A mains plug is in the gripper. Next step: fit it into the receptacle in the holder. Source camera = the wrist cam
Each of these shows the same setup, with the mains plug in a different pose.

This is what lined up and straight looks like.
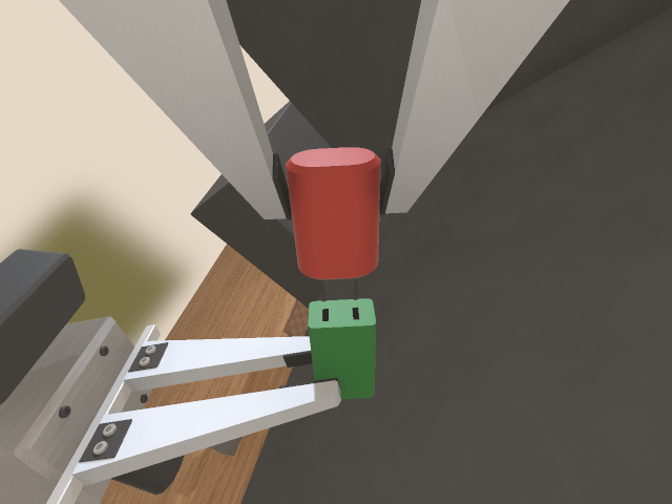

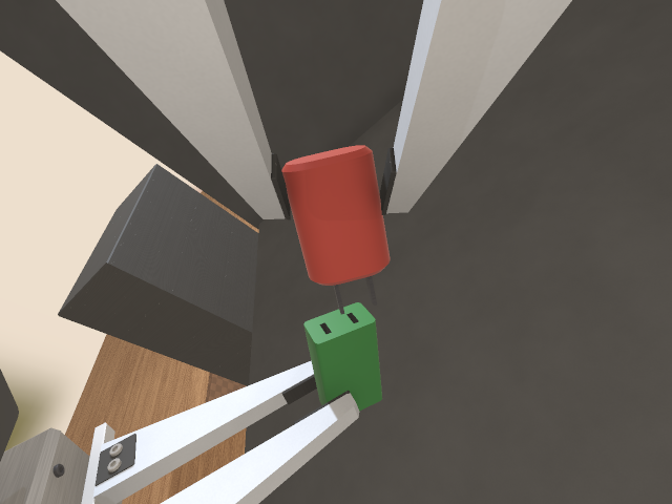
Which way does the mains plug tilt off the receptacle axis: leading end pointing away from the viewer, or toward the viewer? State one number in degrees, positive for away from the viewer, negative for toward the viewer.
-6
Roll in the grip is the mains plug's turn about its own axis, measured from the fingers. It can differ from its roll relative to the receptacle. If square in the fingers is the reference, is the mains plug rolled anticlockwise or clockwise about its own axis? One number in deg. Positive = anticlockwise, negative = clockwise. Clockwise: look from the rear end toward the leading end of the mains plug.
8
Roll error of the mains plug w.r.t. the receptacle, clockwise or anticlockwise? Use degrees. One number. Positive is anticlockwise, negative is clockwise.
-14
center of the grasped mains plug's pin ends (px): [357, 306]
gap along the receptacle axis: 14.2 mm
